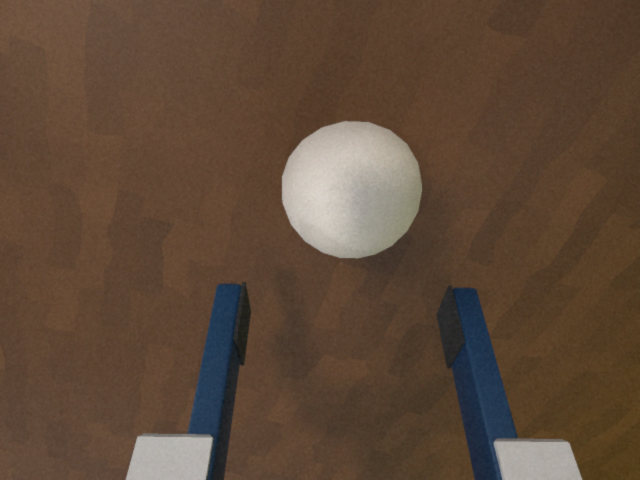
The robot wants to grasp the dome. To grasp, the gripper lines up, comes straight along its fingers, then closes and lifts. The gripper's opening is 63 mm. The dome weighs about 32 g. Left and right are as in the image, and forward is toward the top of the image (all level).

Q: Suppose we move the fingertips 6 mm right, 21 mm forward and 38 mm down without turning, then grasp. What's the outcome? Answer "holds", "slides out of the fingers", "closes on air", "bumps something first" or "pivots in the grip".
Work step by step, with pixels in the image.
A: Open fingertips: [272, 187] and [442, 190]
Their height above the table: 22 mm
Way in: clear.
The fingers overlap it by 10 mm from their tips.
They meet a corner or a slope.
That's too steep for friction to hold.
Answer: slides out of the fingers

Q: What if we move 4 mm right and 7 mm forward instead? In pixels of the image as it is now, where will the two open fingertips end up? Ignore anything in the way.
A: [260, 279] and [459, 282]
